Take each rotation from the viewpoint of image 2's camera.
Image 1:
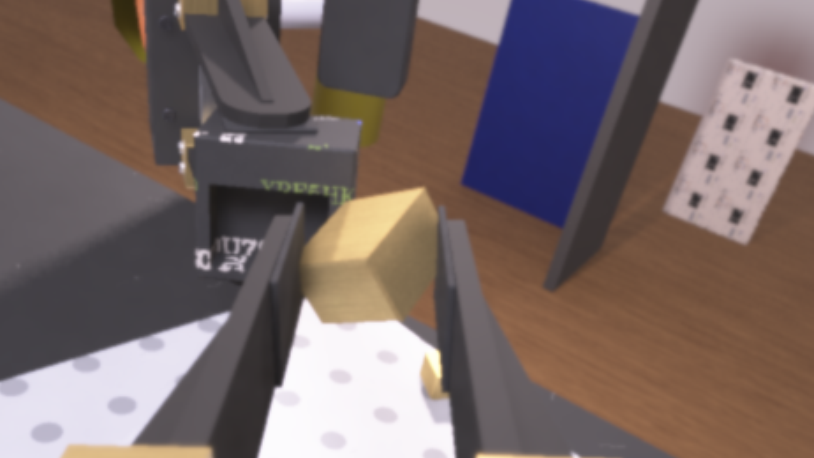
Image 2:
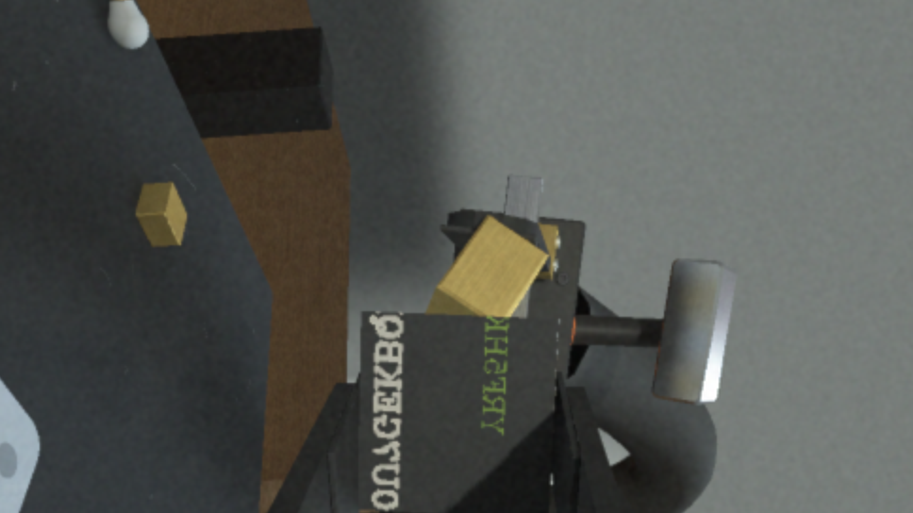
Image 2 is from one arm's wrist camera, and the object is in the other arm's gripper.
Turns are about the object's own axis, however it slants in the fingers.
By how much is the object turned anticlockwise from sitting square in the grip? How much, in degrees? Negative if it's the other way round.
-30.3

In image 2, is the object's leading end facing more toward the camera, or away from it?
toward
